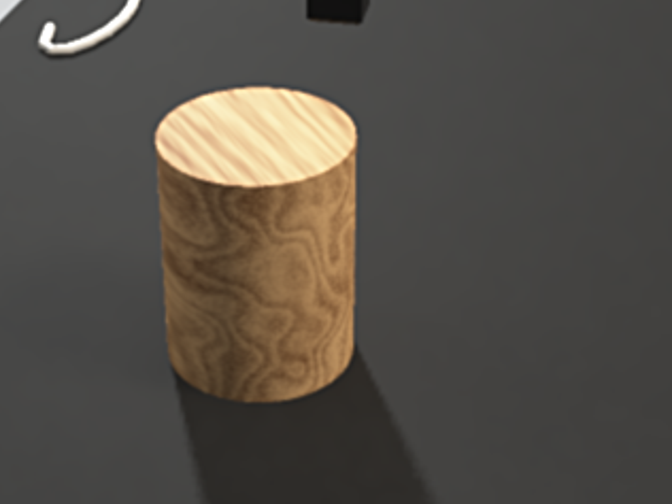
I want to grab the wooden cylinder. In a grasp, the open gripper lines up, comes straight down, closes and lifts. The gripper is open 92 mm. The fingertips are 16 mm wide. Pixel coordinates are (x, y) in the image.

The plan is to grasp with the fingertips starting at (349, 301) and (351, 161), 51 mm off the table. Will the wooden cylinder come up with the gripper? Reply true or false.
false
